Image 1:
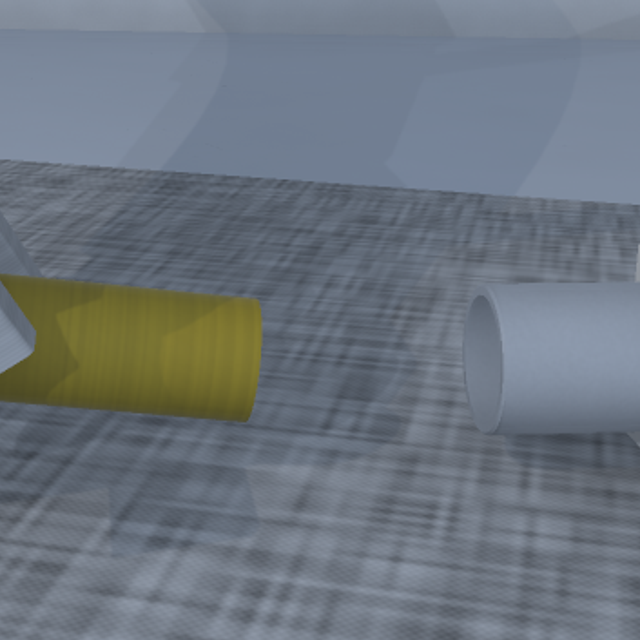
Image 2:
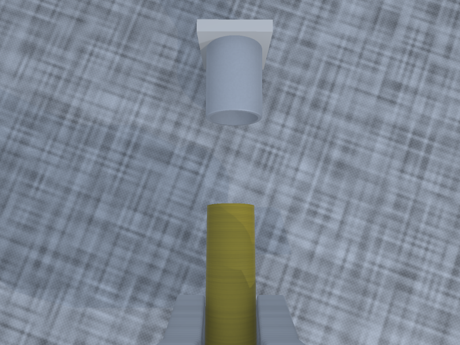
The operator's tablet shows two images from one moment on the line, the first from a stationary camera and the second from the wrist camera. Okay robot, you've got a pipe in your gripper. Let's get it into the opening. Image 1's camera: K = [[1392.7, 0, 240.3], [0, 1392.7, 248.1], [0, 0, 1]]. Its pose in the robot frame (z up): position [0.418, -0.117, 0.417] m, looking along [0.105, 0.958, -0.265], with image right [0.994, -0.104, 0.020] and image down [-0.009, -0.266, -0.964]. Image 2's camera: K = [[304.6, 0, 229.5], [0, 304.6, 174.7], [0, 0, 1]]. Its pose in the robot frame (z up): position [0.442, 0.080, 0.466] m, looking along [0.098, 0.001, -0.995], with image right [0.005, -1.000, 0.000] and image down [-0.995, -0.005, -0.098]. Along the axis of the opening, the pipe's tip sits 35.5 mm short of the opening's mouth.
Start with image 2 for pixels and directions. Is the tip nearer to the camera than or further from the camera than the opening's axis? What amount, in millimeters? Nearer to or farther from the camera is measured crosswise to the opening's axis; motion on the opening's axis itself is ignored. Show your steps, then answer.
Image 2: tip at (230, 206), opening at (234, 118)
Image 1: tip at (250, 360), opening at (481, 359)
Let g be the gap along the axis, d the offset away from image 2's camera, and s the offset to the right in image 2
s ≈ -1.2 mm
In image 2 it looks 34.1 mm out along the axis: 0.96 g + 0.28 d = 34.1
In image 1 it looks -0.5 mm across the axis (down is positive): 0.94 d + 0.34 s = -0.5
Solving: g = 35.5 mm, d = -0.1 mm
=> 0.1 mm nearer

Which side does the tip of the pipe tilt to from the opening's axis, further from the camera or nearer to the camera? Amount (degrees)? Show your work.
If it were straight, the pipe would be seen about 90° from end-on
It's seen about 83° from end-on
Its tail end leans 90 - 83 = 7° nearer to the camera, so its tip points further from the camera
=> 7° further

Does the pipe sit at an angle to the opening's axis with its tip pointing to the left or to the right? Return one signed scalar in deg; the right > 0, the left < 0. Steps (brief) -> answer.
Tip at (230, 206)
30 mm back along its center line: (230, 285)
If it were straight, that would be at (230, 284)
The difference has a component of 0.5 px to the right
At about 2.62 px/mm, that's 0.5 / 2.62 = 0.2 mm
Its tail end leans asin(0.2 / 30) = 0° that way
=> 0

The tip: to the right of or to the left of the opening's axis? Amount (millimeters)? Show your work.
Tip at (230, 206), opening at (234, 118)
Gap along the axis ≈ 35.5 mm
Pushed straight in, it lands at (231, 118)
Its miss has a component of 2.8 px to the left
Scale that way ≈ 2.45 px/mm
Offset = 2.8 / 2.45 = 1.1 mm
=> 1.1 mm left
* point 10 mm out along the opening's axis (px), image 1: (417, 360)
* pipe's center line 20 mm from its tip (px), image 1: (118, 348)
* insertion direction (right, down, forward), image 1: [0.99, -0.01, 0.11]
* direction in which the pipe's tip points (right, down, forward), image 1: [0.98, 0.10, 0.14]
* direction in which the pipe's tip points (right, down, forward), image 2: [0.00, -0.98, 0.21]
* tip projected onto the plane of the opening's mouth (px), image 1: (479, 356)

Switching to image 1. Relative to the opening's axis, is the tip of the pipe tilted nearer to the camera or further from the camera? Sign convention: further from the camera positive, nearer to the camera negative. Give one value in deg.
3

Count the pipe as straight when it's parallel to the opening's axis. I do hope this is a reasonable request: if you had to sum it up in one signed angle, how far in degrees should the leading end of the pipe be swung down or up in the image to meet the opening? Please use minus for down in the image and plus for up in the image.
+6°

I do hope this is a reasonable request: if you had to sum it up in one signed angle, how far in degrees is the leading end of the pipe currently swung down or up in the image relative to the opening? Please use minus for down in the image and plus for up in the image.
-6°
